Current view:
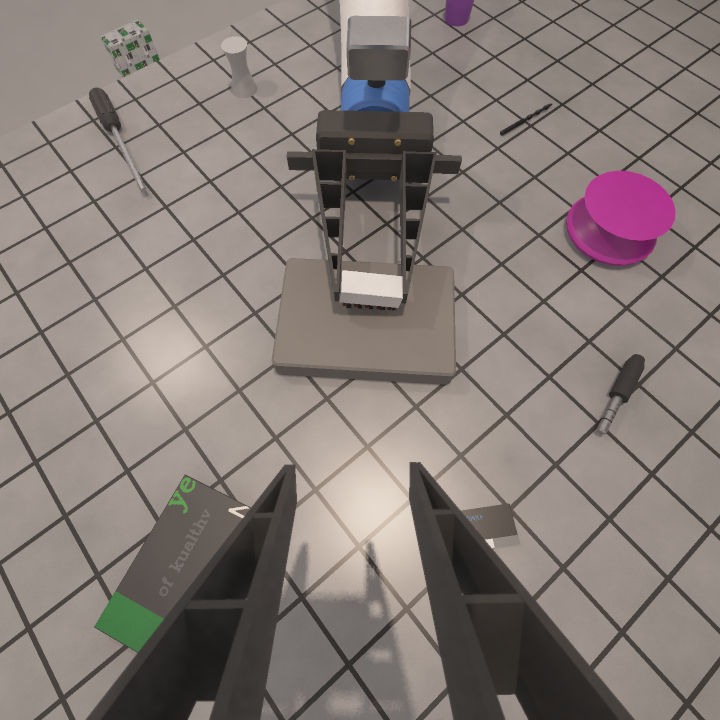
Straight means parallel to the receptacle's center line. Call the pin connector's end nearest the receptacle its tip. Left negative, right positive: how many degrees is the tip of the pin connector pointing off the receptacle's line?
-8°

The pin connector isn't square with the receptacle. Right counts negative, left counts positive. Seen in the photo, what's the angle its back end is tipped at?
-8°

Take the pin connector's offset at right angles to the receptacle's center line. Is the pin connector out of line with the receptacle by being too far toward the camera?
Yes

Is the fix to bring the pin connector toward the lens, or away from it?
Away from the lens, 2 mm.

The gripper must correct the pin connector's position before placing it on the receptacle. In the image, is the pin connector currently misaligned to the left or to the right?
To the left

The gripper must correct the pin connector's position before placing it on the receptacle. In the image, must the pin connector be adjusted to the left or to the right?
To the right
